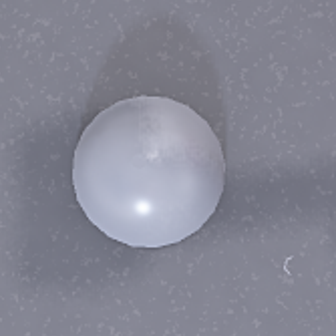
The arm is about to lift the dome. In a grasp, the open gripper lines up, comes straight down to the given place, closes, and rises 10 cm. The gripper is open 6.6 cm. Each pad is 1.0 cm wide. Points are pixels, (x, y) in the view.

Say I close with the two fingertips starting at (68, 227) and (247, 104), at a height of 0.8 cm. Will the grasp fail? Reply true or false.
false
